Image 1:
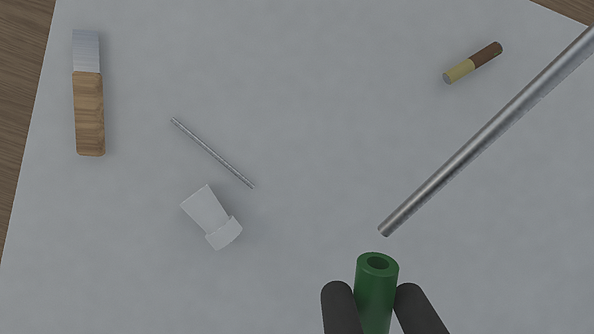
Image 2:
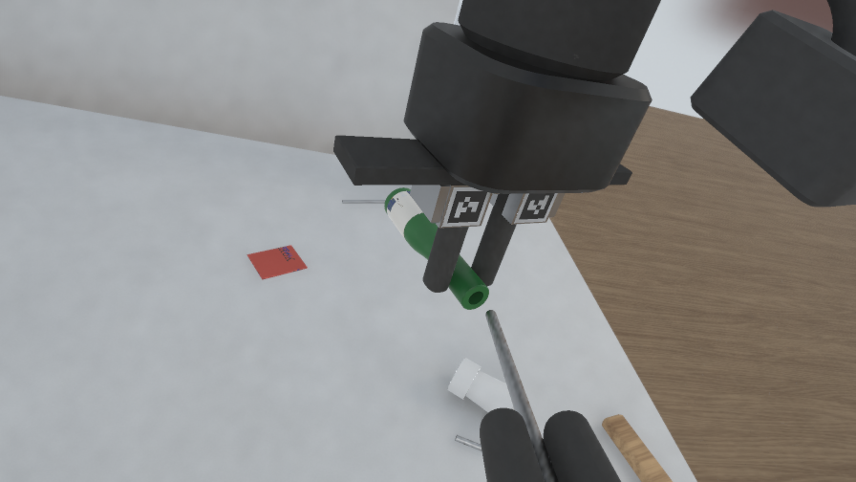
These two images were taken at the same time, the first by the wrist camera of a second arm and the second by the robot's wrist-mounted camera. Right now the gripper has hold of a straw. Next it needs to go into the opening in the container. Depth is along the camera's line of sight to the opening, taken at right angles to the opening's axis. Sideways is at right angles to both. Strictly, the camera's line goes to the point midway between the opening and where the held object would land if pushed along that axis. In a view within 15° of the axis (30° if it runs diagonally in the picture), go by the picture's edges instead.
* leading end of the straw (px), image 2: (490, 314)
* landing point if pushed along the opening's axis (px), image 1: (378, 264)
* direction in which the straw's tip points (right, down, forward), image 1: [-0.50, 0.70, 0.51]
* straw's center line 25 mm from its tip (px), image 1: (449, 170)
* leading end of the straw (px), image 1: (383, 231)
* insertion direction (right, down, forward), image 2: [-0.42, -0.53, 0.74]
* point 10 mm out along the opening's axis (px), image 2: (489, 314)
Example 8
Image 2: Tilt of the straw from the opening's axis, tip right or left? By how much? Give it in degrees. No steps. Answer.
8° right
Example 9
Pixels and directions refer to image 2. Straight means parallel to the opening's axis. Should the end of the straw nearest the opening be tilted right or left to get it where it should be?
left
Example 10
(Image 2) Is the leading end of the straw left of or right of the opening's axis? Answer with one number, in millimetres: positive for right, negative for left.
0.4
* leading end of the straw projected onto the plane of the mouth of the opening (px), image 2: (476, 296)
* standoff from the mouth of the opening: 10.7 mm
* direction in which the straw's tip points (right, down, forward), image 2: [0.00, -0.23, 0.97]
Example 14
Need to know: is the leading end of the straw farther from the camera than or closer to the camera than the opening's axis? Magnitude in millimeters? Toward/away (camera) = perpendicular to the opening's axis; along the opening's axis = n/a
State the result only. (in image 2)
0.5 mm closer
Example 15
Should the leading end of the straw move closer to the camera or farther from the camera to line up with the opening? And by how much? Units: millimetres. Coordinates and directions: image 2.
0.5 mm farther
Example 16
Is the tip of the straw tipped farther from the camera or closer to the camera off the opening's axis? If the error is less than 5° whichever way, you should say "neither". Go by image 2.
farther
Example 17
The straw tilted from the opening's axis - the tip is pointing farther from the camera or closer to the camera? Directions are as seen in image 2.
farther
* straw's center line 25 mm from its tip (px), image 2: (501, 345)
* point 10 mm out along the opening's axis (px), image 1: (382, 232)
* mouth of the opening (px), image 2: (476, 298)
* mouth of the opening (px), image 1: (377, 262)
